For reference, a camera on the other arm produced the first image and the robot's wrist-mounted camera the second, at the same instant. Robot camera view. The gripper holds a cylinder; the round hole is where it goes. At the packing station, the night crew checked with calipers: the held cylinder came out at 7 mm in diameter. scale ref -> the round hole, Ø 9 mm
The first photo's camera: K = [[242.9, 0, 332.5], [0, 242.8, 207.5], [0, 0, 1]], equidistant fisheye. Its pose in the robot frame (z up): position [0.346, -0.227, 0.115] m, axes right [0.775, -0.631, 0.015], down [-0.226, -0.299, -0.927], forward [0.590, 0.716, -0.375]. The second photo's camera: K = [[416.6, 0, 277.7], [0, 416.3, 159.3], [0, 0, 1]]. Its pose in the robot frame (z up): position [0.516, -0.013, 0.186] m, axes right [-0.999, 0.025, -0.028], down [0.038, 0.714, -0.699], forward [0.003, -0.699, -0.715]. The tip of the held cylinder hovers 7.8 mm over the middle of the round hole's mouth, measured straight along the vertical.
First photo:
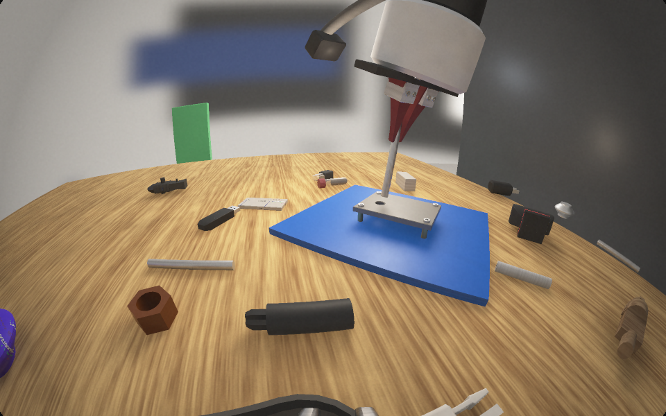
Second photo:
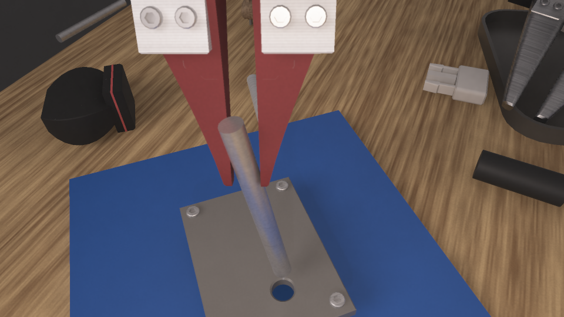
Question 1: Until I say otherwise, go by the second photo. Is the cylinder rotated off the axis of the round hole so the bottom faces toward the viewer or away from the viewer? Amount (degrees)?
1° toward
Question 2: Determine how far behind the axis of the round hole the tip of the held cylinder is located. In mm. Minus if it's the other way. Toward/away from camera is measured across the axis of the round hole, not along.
4.2
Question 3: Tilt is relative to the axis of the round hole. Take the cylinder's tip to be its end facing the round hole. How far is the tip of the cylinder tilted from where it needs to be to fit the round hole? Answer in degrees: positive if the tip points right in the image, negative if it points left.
+9°
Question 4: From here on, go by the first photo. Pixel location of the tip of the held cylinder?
(384, 196)
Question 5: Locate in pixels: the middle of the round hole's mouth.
(380, 202)
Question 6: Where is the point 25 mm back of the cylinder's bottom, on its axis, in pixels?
(389, 170)
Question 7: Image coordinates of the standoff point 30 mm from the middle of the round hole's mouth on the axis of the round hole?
(382, 172)
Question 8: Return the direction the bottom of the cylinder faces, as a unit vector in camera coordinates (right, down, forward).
[-0.15, 0.95, 0.29]
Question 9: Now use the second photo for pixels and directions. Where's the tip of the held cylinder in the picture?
(282, 269)
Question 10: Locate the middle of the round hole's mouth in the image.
(282, 289)
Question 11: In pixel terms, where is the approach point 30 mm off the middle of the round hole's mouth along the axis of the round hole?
(281, 247)
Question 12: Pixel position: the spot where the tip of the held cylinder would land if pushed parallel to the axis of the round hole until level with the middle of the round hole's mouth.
(282, 279)
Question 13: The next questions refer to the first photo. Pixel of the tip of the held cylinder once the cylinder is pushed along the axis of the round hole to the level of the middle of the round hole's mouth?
(383, 204)
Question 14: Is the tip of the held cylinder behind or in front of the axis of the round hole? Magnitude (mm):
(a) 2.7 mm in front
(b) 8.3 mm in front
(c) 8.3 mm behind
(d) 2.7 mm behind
a
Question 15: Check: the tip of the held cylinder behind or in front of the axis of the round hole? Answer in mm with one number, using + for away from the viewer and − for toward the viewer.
-2.7
